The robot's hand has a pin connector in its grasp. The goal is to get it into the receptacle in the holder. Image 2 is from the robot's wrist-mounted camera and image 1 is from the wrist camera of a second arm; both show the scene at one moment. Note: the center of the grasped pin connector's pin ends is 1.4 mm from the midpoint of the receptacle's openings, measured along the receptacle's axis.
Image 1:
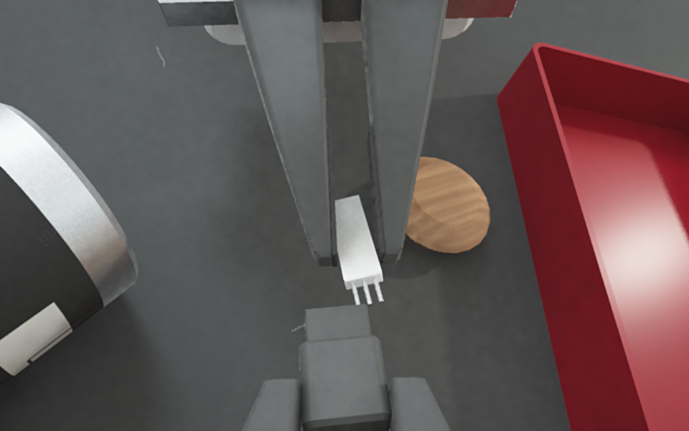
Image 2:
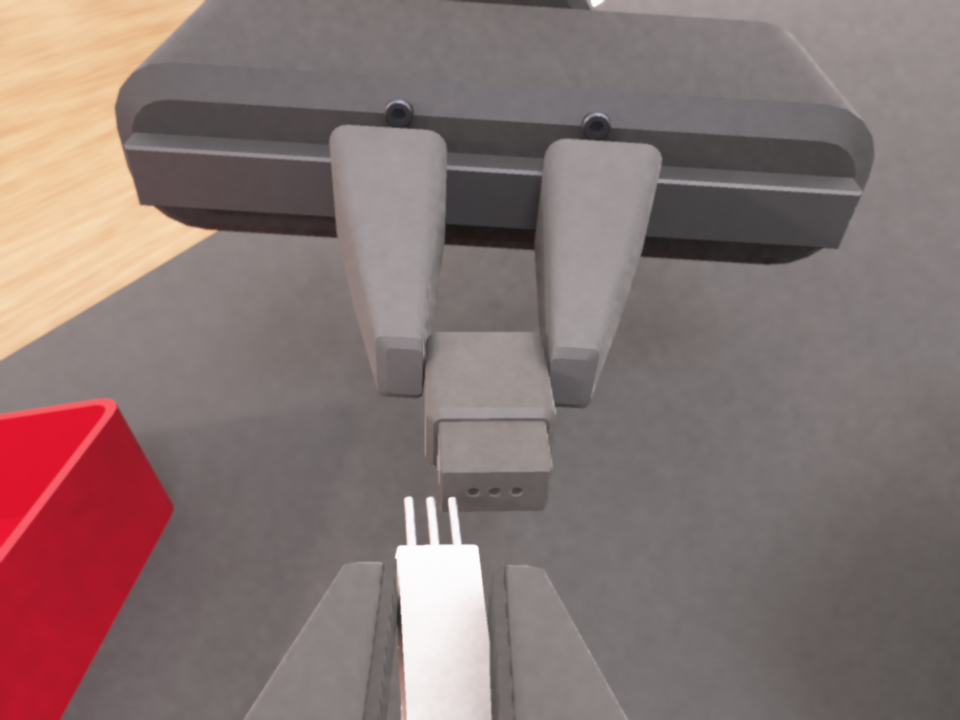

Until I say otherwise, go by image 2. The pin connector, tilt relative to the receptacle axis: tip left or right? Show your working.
Tip at [430, 499]
20 mm back along its center line: [446, 676]
If it were straight, that would be at [432, 666]
The difference has a component of 12.0 px right
At about 10.36 px/mm, that's 12.0 / 10.36 = 1.2 mm
Its tail end leans asin(1.2 / 20) = 3° that way, so its tip points left
Final answer: left
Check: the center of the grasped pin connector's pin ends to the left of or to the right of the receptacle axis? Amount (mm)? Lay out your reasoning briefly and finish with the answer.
Tip at [430, 499], receptacle at [495, 492]
Gap along the axis ≈ 1.4 mm
Pushed straight in, it lands at [430, 490]
Its miss has a component of 64.2 px left
Scale that way ≈ 8.54 px/mm
Offset = 64.2 / 8.54 = 7.5 mm
Final answer: left, 7.5 mm
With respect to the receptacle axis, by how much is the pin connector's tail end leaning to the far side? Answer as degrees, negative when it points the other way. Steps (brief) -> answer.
If it were straight, the pin connector would be seen about 52° from end-on
It's seen about 59° from end-on
Its tail end leans 59 - 52 = 7° to the far side, so its tip points to the near side
Final answer: +7
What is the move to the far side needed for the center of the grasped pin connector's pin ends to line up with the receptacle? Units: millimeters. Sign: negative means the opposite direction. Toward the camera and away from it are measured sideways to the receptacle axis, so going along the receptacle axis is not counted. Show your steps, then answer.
Image 2: tip at [430, 499], receptacle at [495, 492]
Image 1: tip at [370, 304], receptacle at [335, 315]
Let g be the gap along the axis, d the offset away from image 2's camera, and s the offset to the right in image 2
s ≈ -7.5 mm
In image 2 it looks 0.2 mm out along the axis: 0.78 g + 0.62 d + 0.03 s = 0.2
In image 1 it looks 1.4 mm out along the axis: 0.87 g - 0.49 d + 0.05 s = 1.4
Solving: g = 1.4 mm, d = -1.1 mm
Final answer: +1.1
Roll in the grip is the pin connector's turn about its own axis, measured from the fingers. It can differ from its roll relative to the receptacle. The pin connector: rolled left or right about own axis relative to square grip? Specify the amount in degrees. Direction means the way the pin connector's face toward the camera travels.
right, 9°
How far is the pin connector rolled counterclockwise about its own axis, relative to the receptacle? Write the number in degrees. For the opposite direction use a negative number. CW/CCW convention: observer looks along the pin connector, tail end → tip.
-8
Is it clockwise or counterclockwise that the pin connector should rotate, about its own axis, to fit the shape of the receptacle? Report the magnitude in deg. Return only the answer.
counterclockwise, 8°
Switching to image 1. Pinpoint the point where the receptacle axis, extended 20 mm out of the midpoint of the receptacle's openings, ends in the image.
[328, 241]
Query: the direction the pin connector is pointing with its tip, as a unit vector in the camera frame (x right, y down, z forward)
[0.17, 0.66, -0.73]
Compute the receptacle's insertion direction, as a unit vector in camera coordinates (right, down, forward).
[0.10, 0.75, -0.65]
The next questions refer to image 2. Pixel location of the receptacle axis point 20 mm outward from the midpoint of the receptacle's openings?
[510, 653]
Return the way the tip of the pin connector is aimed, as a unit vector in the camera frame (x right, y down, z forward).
[-0.12, -0.74, 0.66]
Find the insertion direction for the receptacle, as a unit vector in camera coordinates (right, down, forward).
[-0.06, -0.66, 0.75]
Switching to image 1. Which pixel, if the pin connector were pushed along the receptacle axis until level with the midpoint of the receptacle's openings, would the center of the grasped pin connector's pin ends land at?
[371, 310]
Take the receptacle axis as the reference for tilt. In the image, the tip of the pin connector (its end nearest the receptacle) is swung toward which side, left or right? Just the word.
right
